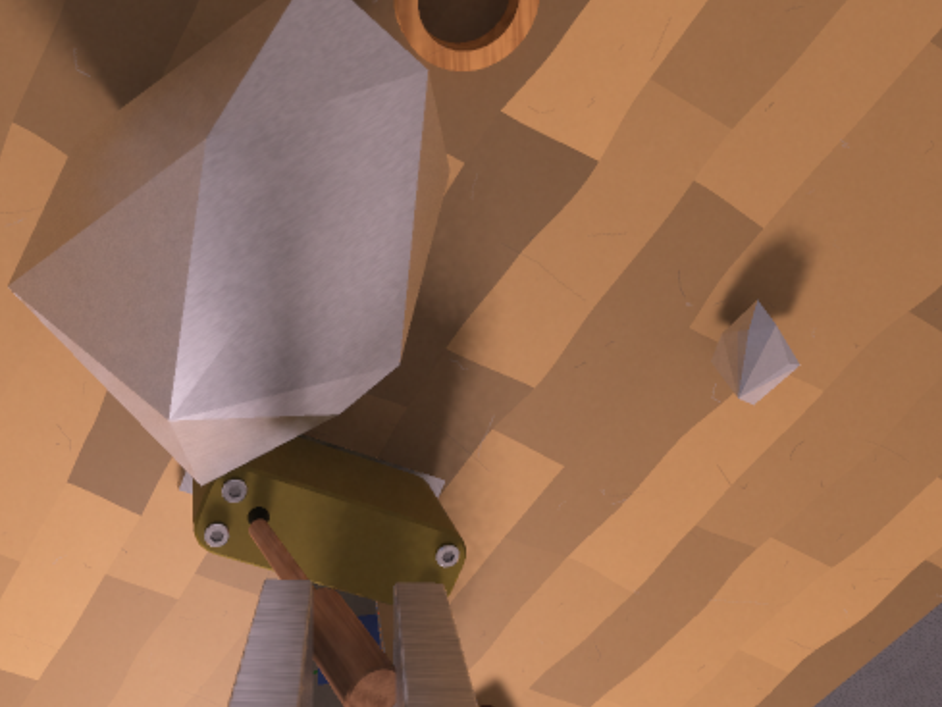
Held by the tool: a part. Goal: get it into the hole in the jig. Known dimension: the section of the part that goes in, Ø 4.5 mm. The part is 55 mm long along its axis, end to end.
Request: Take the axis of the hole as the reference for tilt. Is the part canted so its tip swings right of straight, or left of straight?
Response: Left

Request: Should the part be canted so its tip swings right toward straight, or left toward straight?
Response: Right

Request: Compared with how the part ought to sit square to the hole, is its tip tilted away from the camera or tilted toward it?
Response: Toward it

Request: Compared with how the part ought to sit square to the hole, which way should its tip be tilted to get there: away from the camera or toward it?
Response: Away from the camera

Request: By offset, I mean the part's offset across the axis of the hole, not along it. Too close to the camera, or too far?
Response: Too far.

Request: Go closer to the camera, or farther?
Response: Closer.
